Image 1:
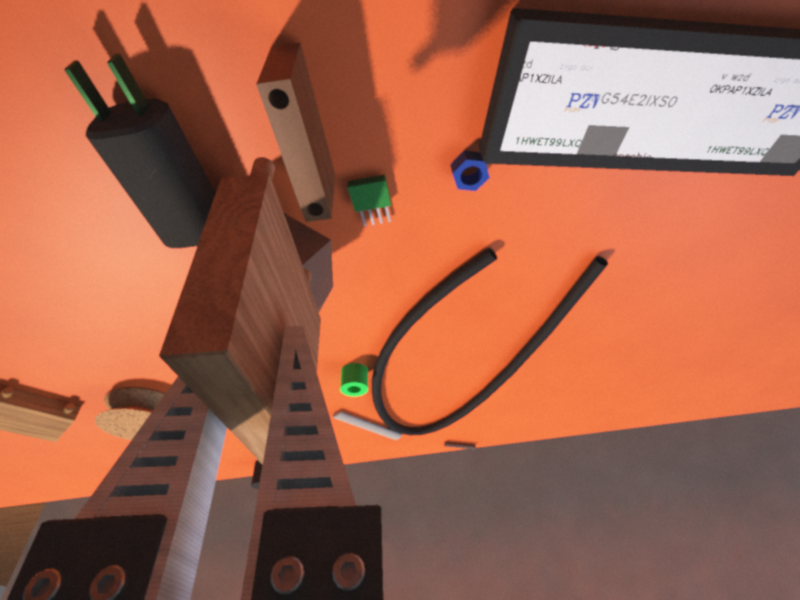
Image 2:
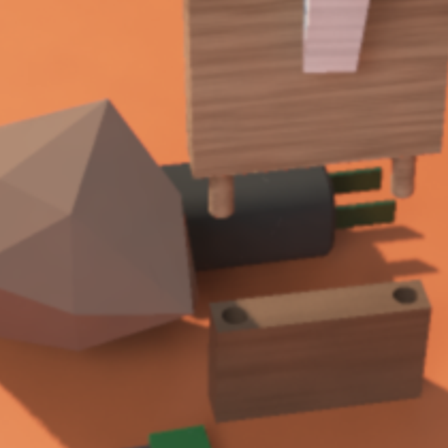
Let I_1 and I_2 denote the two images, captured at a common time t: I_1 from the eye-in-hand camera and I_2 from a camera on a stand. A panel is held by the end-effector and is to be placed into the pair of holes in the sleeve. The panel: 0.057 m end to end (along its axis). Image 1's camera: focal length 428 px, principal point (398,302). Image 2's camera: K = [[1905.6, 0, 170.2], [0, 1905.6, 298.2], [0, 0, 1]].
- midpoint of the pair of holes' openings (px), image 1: (298,160)
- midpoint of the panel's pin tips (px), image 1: (286,225)
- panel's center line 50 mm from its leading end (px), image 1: (257,393)
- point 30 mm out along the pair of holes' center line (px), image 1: (287,222)
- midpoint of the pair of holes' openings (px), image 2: (320,305)
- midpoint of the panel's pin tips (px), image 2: (312,202)
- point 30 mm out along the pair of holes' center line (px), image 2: (328,195)
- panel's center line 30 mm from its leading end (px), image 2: (315,82)
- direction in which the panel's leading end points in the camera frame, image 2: [0.03, 0.74, 0.67]
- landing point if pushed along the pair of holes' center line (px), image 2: (305,302)
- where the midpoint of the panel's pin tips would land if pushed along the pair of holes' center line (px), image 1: (296,169)
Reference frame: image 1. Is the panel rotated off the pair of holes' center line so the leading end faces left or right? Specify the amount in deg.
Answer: left, 1°
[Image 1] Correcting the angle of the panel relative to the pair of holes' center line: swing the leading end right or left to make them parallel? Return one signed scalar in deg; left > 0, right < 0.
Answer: -1
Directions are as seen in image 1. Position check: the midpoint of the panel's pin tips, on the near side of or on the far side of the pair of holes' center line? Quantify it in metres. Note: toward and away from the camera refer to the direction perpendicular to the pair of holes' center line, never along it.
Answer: far side, 0.0033 m
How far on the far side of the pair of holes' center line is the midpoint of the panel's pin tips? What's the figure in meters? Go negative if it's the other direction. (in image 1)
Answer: 0.0033
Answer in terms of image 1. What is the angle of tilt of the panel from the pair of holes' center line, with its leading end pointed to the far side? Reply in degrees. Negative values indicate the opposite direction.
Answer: -1
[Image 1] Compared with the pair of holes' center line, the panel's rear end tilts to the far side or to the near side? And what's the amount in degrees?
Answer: far side, 1°
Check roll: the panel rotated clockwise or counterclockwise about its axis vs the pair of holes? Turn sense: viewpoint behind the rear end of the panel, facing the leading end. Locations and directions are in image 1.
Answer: clockwise
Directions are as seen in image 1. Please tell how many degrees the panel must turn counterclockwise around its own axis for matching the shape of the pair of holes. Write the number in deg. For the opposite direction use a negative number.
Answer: 3
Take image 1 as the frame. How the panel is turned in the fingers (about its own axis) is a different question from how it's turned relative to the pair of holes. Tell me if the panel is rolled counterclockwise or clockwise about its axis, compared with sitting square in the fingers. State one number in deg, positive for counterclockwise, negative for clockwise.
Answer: 6
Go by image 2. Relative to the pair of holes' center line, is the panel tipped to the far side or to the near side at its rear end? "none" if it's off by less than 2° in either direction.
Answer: none
